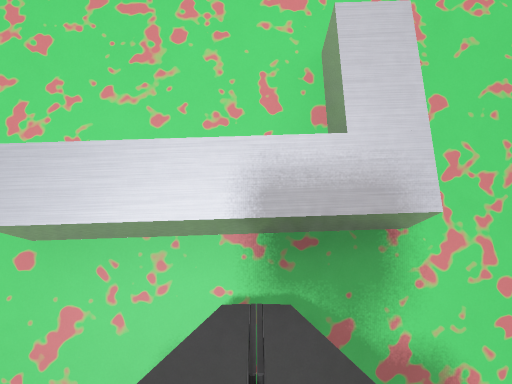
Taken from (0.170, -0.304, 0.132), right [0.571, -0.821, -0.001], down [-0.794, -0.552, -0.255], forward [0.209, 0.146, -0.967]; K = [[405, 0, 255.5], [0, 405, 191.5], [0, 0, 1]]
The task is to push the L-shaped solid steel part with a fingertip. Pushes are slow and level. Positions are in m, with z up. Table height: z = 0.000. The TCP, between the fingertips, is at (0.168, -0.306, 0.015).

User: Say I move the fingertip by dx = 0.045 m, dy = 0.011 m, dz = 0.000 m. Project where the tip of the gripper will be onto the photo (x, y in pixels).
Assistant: (310, 162)

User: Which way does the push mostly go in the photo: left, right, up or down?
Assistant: up

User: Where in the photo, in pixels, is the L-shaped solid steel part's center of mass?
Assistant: (257, 161)

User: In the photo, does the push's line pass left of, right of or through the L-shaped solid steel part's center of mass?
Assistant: Right of it

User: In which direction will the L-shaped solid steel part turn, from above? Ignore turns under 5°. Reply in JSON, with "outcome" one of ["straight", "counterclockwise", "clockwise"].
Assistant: {"outcome": "counterclockwise"}
